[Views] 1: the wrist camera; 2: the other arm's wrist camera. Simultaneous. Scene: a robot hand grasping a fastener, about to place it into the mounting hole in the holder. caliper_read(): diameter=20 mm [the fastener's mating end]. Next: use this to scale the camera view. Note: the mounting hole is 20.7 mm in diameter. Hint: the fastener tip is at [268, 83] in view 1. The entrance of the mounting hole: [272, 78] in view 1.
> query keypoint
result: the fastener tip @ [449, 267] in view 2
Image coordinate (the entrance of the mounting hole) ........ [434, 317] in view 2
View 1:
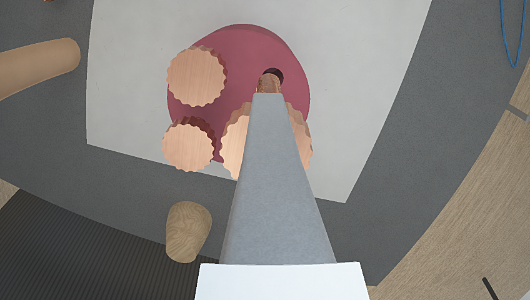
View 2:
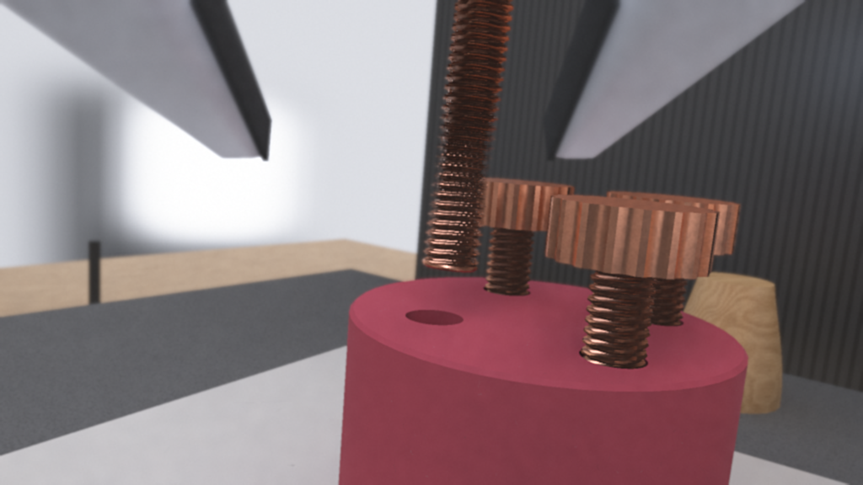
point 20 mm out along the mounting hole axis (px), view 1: [273, 84]
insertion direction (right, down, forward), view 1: [-0.01, -0.48, 0.88]
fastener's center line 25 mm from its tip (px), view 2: [459, 195]
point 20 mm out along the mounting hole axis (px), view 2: [439, 261]
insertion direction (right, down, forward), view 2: [-0.08, 0.99, 0.15]
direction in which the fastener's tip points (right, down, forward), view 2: [-0.13, 0.98, 0.12]
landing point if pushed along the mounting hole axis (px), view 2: [445, 319]
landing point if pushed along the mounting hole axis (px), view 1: [268, 78]
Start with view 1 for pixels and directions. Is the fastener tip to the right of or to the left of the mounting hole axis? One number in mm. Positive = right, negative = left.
-4.0
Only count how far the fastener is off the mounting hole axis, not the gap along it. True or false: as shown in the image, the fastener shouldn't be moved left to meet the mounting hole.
True
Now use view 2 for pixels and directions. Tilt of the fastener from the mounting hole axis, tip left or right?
left
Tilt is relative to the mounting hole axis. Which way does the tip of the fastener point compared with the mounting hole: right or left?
Left
